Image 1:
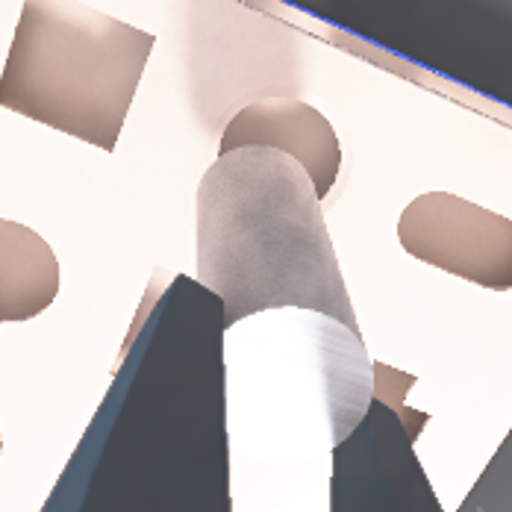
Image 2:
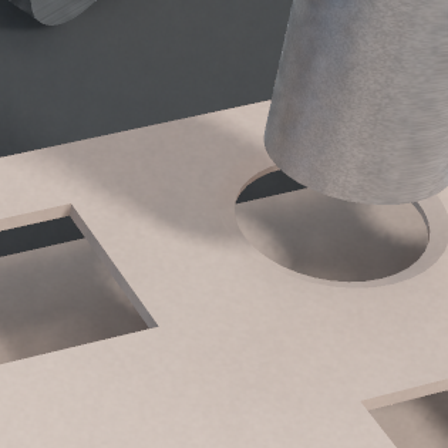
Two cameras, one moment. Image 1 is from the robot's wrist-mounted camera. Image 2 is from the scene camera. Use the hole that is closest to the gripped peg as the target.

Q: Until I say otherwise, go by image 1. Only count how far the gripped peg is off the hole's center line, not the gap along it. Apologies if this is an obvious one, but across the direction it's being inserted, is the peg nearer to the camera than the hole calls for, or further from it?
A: further

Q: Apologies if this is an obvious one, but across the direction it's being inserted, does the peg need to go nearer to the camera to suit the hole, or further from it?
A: nearer

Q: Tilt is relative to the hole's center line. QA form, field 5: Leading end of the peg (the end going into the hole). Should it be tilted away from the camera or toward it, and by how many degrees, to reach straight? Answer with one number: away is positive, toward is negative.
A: -2.0°

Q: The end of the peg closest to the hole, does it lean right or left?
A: It leans left.

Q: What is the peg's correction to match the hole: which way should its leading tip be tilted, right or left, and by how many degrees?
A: Right, 4.2 degrees

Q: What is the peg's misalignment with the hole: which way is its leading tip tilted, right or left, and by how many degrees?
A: Left, 4.2 degrees

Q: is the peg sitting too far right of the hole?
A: no
